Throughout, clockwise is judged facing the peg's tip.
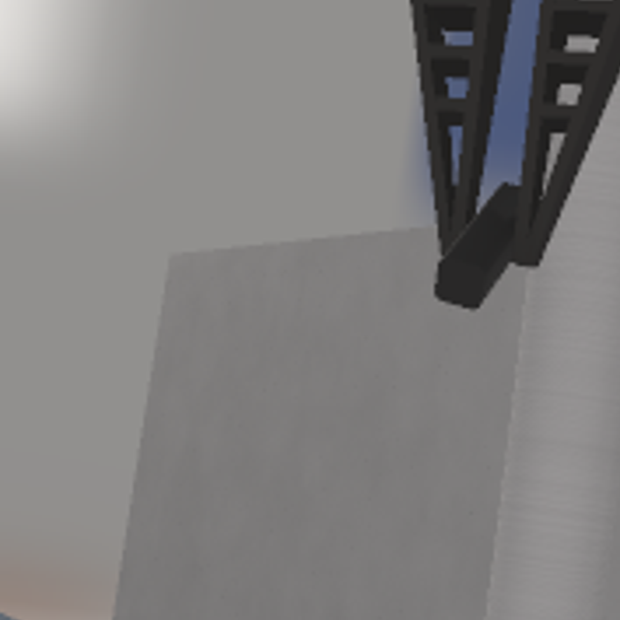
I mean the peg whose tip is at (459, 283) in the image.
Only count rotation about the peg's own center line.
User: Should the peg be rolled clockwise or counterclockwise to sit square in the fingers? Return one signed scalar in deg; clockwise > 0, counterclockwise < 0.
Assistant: -11
